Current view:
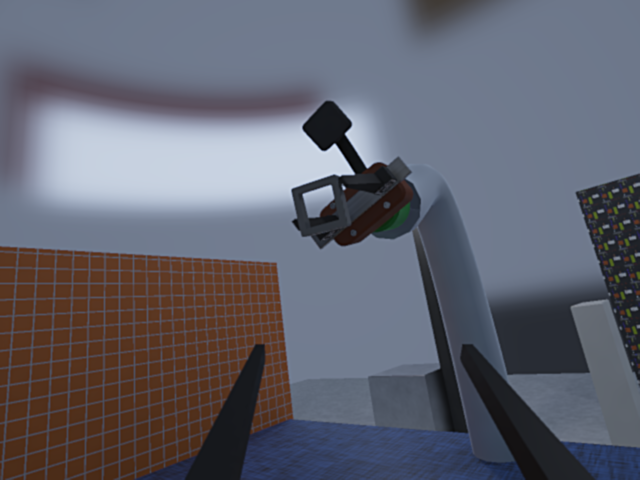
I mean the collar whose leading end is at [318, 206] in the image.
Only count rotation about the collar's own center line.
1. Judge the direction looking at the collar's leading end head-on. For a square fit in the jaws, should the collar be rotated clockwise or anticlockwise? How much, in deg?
anticlockwise, 25°
